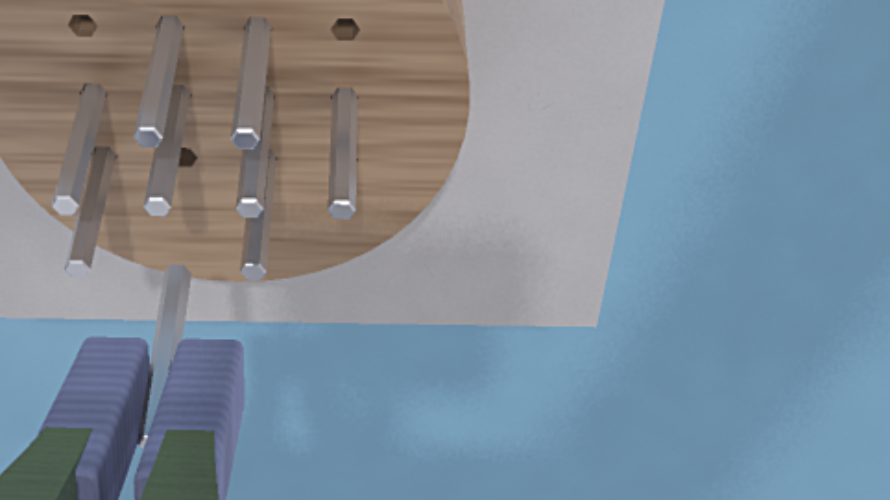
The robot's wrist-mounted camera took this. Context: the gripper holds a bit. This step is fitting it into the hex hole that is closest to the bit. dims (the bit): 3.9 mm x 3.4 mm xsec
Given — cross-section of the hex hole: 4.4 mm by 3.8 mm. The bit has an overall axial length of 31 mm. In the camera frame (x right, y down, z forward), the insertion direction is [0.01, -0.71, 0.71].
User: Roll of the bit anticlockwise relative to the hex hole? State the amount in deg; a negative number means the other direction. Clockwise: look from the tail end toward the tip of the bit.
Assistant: 0.0
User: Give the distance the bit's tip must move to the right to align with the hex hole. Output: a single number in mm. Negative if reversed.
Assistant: -1.8
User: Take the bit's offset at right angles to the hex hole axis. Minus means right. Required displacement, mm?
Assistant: 1.8 mm
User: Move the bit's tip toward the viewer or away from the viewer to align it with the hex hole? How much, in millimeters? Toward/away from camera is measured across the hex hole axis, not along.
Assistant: 4.8 mm away
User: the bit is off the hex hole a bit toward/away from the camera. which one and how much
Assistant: toward, 4.8 mm
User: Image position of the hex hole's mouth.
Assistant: (184, 157)
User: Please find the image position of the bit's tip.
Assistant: (178, 272)
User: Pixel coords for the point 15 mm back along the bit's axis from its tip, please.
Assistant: (166, 350)
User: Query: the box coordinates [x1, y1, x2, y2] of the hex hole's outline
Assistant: [170, 147, 197, 166]
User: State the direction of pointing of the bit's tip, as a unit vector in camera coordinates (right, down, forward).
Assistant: [0.00, -0.71, 0.71]
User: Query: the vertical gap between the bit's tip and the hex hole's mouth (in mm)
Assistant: 30.9
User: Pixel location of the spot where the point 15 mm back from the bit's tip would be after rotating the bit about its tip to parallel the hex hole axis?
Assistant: (165, 350)
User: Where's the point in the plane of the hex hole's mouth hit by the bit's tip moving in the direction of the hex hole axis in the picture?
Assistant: (199, 136)
